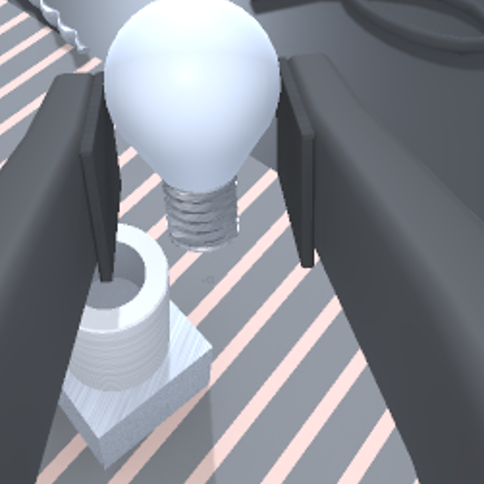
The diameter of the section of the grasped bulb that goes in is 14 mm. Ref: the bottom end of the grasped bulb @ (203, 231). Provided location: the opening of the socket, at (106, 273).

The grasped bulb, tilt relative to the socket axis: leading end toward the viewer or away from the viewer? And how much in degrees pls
Toward, 19°

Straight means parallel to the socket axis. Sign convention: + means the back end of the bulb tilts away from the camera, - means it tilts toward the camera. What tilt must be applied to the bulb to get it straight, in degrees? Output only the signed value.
-19

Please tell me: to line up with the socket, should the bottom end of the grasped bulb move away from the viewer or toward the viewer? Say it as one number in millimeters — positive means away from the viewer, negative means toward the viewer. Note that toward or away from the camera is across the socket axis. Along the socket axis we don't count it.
-6

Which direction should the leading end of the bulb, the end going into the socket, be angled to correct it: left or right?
left

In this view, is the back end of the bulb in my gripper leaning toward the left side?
Yes

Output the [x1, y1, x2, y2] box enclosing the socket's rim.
[67, 240, 145, 309]

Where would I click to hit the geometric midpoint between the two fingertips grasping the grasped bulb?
(194, 123)

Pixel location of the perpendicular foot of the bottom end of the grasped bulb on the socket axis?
(105, 264)

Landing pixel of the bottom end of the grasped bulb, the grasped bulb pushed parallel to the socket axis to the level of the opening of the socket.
(202, 240)

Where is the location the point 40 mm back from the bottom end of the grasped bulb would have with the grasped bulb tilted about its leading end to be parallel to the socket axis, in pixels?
(211, 82)

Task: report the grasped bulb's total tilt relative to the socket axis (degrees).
20°
